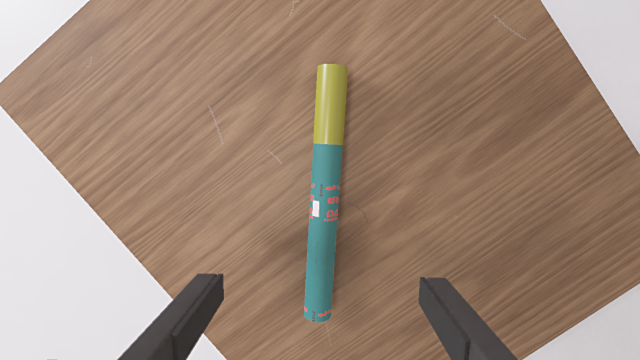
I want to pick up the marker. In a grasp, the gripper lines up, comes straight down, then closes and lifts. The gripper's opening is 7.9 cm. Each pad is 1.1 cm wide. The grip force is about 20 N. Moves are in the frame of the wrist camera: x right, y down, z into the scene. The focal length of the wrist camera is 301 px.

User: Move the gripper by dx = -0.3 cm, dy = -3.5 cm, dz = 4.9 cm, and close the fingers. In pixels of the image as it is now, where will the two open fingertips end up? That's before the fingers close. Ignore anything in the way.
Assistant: (246, 194) and (385, 196)

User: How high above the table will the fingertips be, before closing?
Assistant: 0.5 cm

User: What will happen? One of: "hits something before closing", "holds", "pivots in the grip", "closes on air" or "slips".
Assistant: holds

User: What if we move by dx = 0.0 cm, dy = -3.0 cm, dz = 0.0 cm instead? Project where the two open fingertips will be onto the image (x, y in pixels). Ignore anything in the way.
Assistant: (224, 211) and (418, 214)

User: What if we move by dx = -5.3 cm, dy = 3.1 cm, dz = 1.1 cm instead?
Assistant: (113, 347) and (290, 351)
